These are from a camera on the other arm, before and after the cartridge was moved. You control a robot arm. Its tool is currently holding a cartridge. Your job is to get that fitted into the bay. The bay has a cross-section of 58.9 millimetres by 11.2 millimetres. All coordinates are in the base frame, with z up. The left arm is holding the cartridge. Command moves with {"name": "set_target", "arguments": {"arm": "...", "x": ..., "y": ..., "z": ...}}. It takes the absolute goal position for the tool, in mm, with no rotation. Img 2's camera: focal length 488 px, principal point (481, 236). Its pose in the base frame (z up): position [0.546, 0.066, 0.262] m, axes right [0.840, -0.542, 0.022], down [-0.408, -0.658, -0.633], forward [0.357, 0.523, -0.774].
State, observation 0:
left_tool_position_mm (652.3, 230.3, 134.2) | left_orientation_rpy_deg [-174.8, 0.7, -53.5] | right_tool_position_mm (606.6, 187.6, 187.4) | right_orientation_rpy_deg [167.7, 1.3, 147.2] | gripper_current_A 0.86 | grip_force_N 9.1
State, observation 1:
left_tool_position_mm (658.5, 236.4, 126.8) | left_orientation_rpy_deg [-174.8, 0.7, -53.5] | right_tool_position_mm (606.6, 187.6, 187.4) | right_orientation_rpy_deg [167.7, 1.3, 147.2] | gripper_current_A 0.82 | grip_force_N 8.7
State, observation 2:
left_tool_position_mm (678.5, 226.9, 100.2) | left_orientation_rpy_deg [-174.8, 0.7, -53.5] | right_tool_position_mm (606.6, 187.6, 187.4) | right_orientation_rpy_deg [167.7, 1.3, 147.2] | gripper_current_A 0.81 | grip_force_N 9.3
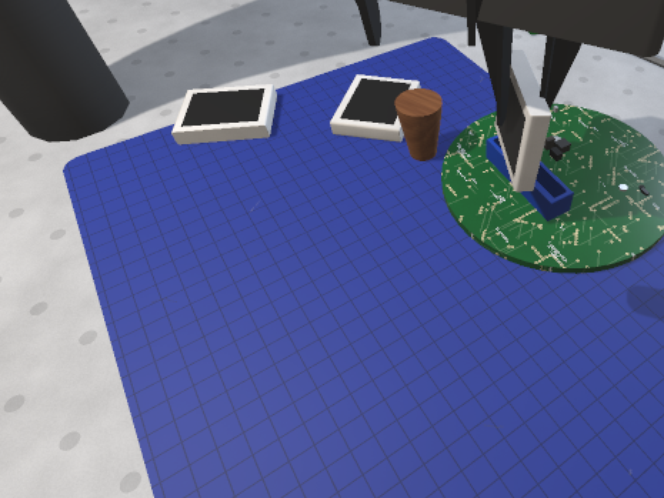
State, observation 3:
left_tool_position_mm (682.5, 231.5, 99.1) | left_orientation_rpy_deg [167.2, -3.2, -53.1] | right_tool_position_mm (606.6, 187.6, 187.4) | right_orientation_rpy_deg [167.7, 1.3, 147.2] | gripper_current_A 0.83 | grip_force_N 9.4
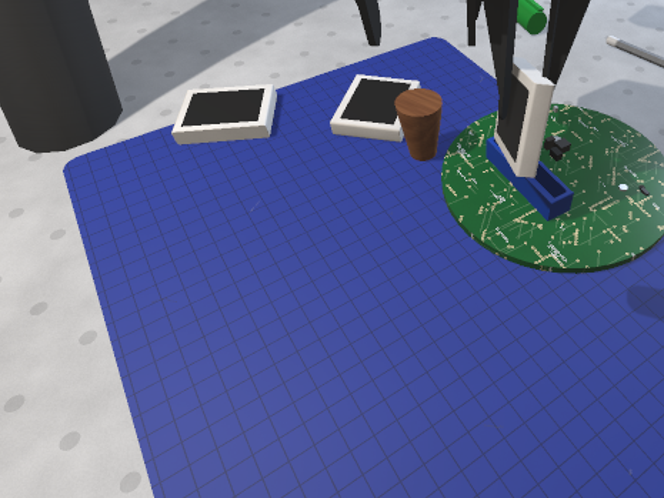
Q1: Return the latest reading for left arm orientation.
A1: [167.2, -3.2, -53.1]
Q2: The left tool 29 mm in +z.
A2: {"name": "set_target", "arguments": {"arm": "left", "x": 682.5, "y": 231.5, "z": 128.1}}
